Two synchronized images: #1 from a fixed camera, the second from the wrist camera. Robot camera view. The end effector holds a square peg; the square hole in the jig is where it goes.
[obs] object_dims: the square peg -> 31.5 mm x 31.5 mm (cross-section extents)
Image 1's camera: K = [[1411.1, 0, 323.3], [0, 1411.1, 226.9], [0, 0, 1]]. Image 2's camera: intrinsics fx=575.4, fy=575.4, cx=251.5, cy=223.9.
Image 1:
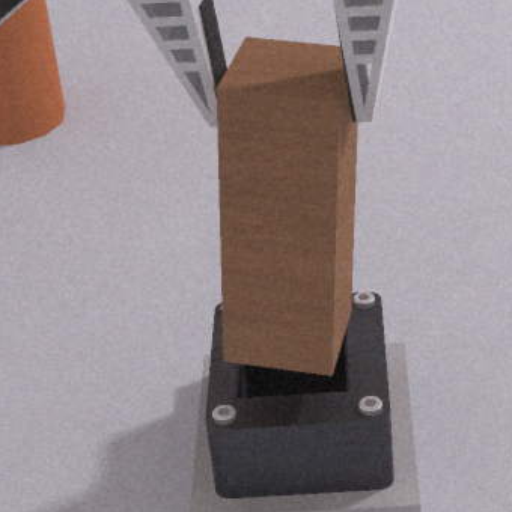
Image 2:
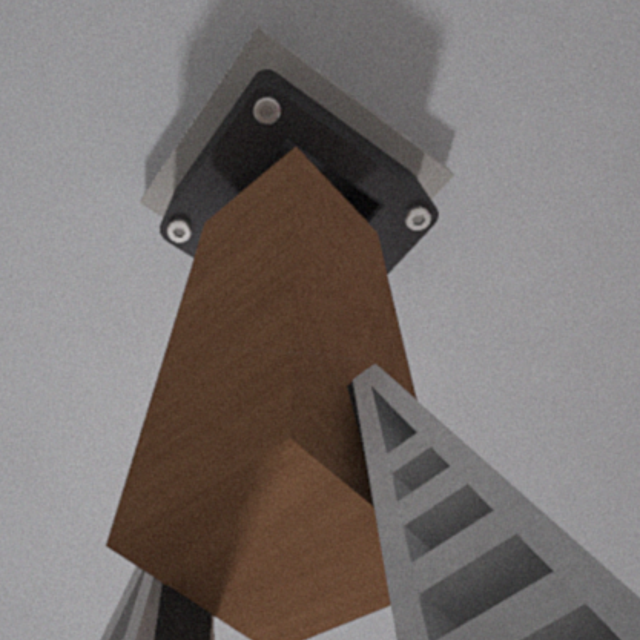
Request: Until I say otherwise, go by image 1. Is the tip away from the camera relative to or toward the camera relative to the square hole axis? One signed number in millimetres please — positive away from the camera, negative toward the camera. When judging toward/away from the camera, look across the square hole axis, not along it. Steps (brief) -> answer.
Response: Image 1: tip at [289, 335], square hole at [292, 358]
Image 2: tip at [290, 227], square hole at [298, 217]
Let g be the gap along the axis, d the offset away from image 1's camera, and s the offset to the right in image 1
s ≈ -0.2 mm
In image 1 it looks 6.8 mm out along the axis: 0.78 g + 0.62 d = 6.8
In image 2 it looks -2.4 mm across the axis (right is positive): 0.78 d - 0.63 s = -2.4
Solving: g = 11.3 mm, d = -3.2 mm
Final answer: -3.2
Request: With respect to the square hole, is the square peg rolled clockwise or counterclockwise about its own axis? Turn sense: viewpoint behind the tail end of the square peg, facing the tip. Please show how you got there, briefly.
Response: Across its tip, its midline runs from [236, 328] to [342, 342]
Matched to the square hole, that would run from [235, 335] to [342, 335]
So it's rolled about 12° clockwise
Final answer: Clockwise
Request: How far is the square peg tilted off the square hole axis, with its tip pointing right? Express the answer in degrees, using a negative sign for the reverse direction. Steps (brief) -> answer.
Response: Tip at [289, 335]
50 mm back along its center line: [289, 189]
If it were straight, that would be at [274, 190]
The difference has a component of 15.6 px right
At about 3.66 px/mm, that's 15.6 / 3.66 = 4.3 mm
Its tail end leans asin(4.3 / 50) = 5° that way, so its tip points left
Final answer: -5
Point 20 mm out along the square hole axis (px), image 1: [286, 304]
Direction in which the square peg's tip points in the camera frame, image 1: [-0.02, 0.84, 0.54]
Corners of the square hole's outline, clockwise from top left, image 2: [286, 139], [380, 205], [309, 286], [219, 228]
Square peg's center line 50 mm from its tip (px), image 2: [286, 361]
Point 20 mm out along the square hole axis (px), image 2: [302, 250]
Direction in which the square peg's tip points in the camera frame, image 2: [0.07, -0.48, 0.88]
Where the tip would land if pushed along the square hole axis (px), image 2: [289, 210]
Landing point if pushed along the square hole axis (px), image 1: [292, 365]
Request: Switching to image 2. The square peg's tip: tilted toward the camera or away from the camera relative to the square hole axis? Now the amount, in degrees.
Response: Toward, 4 degrees
